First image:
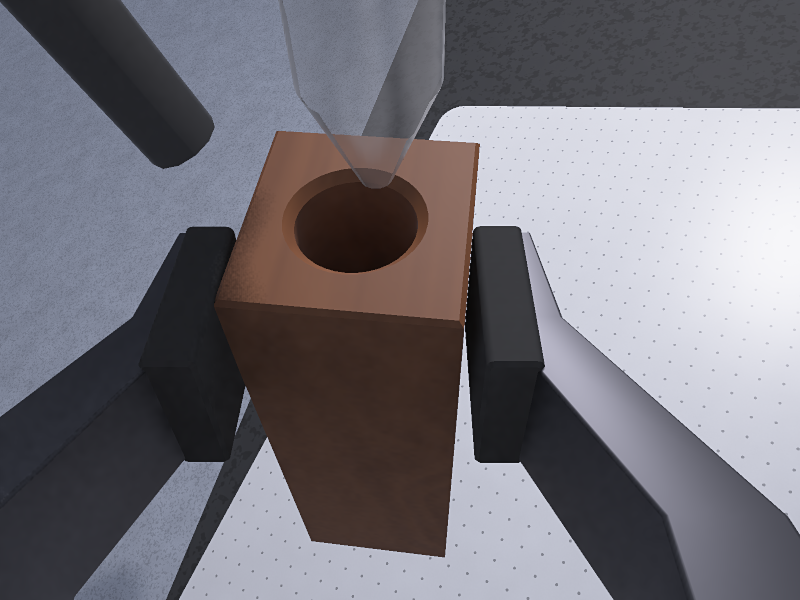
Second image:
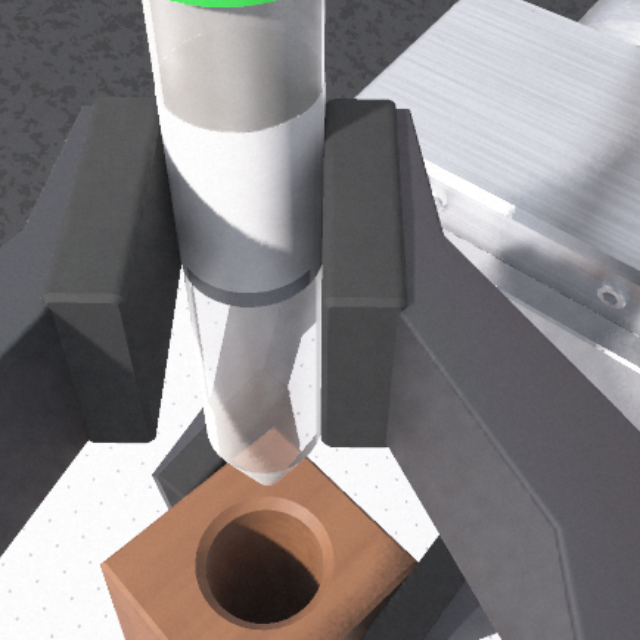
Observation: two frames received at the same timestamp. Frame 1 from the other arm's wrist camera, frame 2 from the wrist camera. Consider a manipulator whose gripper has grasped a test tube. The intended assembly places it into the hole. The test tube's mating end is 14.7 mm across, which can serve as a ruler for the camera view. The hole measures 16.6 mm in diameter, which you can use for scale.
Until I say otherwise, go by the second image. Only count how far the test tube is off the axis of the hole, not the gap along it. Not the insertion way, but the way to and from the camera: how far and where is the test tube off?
6.5 mm too far from the camera

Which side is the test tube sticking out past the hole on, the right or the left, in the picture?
right
